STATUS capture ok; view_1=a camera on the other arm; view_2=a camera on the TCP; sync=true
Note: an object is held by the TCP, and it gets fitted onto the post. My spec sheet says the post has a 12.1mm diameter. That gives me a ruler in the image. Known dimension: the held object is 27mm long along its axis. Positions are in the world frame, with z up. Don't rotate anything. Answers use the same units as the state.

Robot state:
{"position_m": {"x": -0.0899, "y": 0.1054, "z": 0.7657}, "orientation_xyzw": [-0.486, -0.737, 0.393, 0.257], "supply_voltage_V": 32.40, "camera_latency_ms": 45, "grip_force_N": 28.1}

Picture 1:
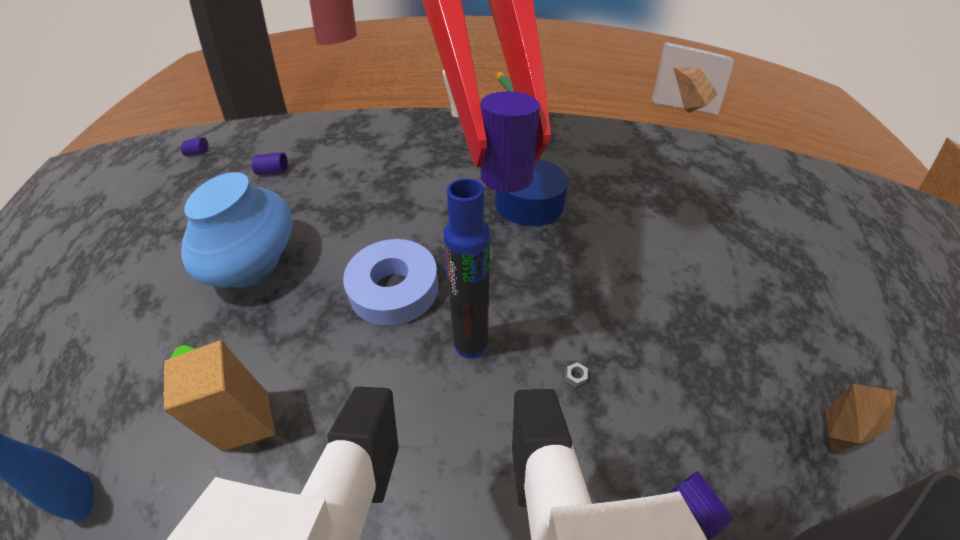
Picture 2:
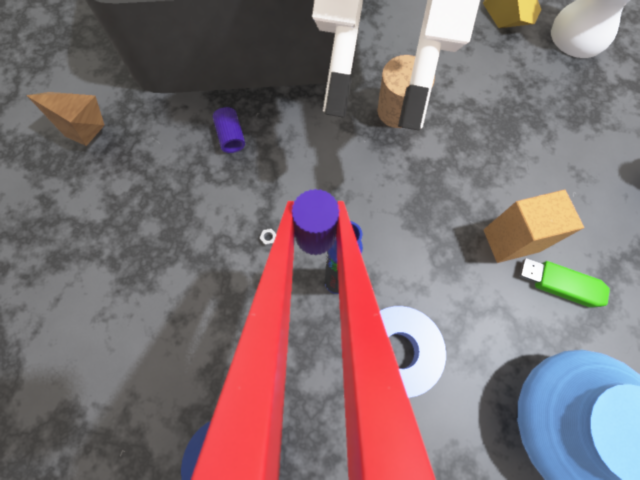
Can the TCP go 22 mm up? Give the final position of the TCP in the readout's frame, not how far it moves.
{"x": -0.0899, "y": 0.1054, "z": 0.7877}
